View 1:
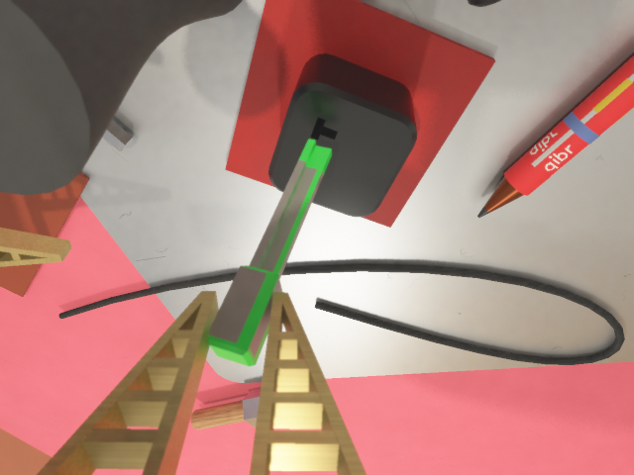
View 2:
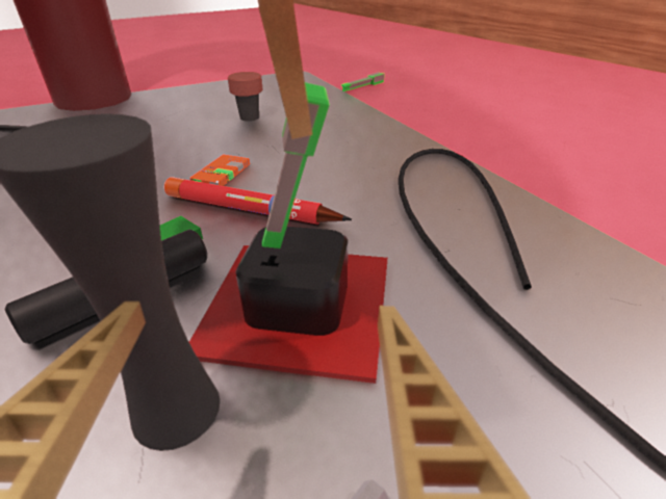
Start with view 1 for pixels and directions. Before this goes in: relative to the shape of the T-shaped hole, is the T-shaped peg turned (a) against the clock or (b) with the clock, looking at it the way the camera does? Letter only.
a
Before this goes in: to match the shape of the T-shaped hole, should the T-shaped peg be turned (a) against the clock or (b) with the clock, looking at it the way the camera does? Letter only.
b
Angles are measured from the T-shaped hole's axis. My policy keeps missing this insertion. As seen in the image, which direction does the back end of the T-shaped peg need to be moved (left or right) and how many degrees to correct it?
Right, 9 degrees
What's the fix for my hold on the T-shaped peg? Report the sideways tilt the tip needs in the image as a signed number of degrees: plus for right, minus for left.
-9°
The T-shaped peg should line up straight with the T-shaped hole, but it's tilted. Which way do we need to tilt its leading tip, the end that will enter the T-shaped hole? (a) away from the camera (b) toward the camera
a
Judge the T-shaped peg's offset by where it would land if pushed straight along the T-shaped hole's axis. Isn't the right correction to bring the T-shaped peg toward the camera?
Yes
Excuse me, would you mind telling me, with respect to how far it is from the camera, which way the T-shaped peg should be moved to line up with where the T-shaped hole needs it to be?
Nearer the camera
